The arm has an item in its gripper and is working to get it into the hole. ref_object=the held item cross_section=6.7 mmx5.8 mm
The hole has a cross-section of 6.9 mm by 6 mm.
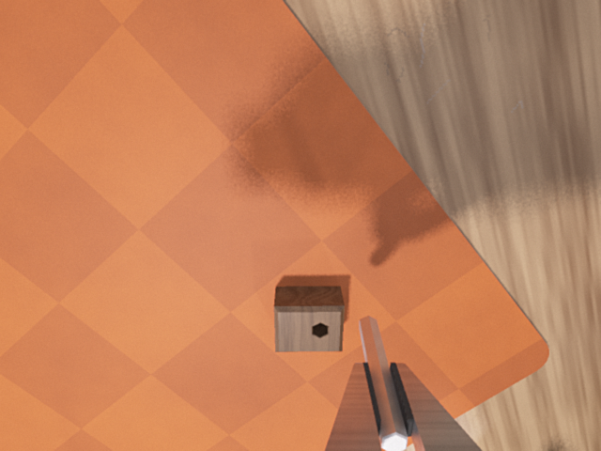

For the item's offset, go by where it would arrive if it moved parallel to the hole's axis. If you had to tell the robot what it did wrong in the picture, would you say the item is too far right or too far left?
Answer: I'd say it's too far right.
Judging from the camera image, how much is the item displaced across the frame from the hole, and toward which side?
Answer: 17.1 mm toward the right
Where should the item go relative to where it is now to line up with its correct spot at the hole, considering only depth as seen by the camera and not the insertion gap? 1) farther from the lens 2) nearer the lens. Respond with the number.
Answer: 1
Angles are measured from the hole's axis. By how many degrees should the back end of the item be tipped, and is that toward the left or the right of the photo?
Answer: 2.1°, toward the right.
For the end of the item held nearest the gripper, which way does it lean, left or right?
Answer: left
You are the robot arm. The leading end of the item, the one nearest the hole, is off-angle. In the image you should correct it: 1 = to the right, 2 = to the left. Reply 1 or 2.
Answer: 2
